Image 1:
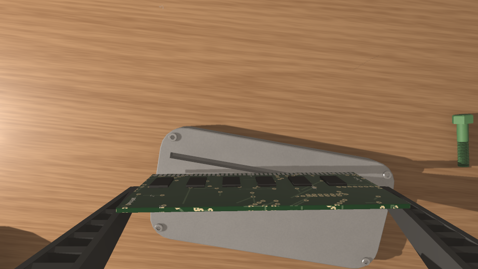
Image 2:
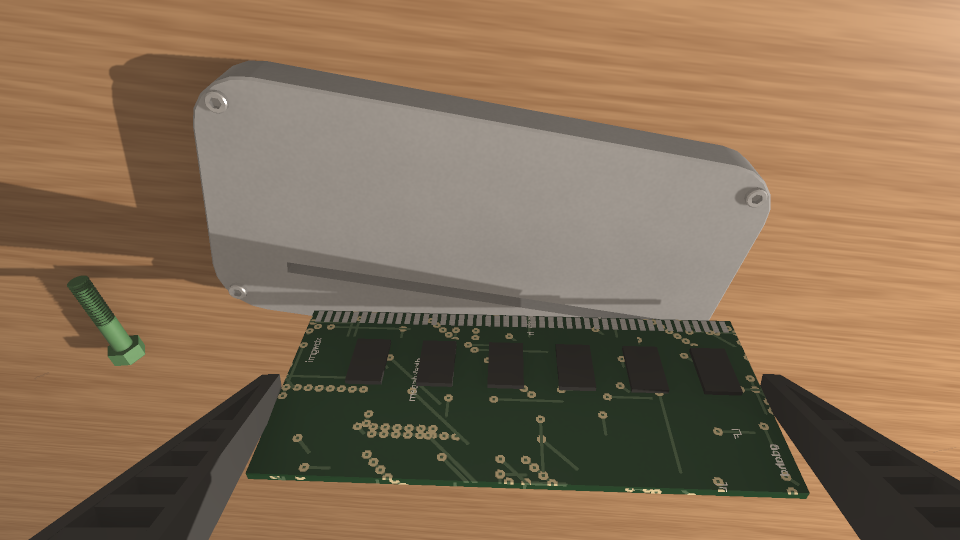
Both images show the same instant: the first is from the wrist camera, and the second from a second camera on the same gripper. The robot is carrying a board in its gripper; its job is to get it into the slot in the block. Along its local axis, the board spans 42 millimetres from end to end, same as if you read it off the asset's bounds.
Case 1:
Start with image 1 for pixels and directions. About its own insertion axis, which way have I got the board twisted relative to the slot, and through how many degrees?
Counterclockwise, through 10 degrees.
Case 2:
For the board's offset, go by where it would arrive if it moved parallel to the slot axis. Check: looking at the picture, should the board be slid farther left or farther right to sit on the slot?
Farther right
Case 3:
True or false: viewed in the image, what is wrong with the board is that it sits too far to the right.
False
